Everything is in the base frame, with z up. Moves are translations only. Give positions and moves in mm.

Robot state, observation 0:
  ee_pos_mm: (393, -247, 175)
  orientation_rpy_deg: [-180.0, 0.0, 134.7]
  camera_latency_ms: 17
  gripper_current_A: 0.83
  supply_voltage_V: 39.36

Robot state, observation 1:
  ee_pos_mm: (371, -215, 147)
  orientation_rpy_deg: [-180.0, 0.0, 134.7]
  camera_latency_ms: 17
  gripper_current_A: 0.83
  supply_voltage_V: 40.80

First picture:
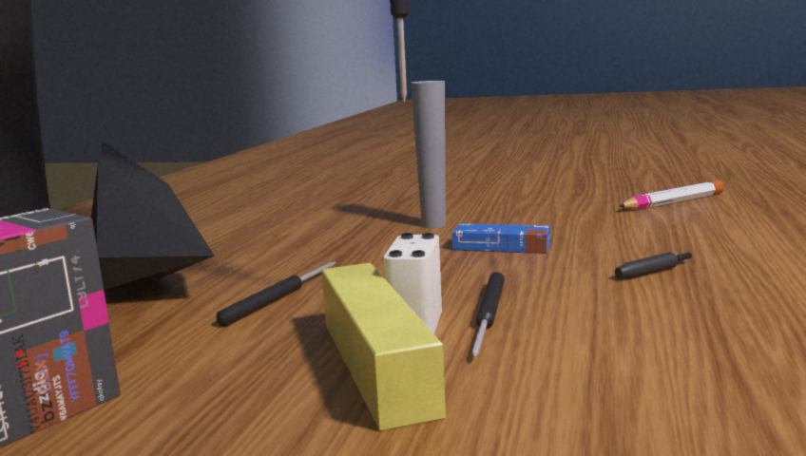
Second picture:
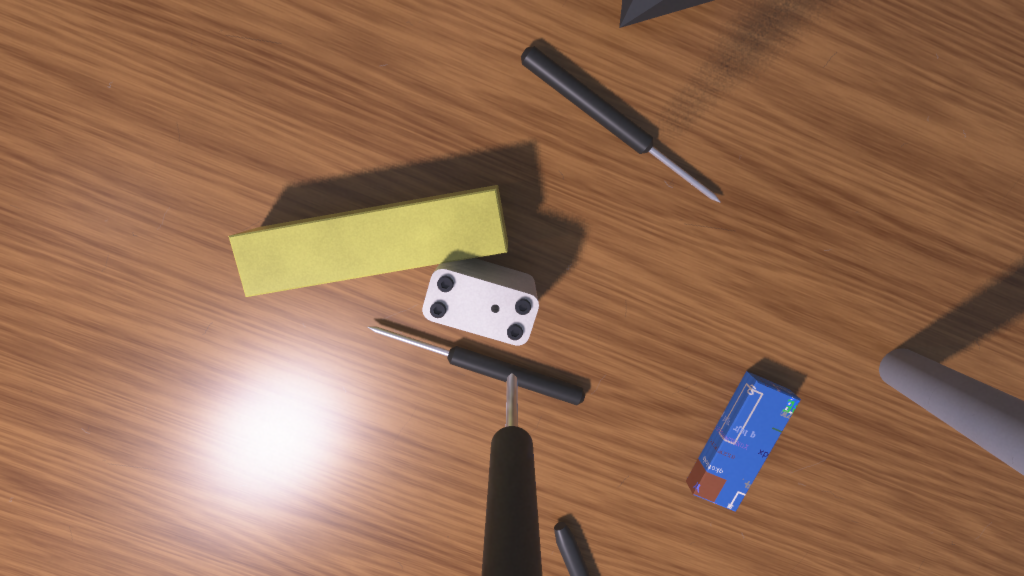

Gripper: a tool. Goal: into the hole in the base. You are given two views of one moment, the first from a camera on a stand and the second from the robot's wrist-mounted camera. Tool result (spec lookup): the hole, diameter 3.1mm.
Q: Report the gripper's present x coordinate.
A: 371 mm
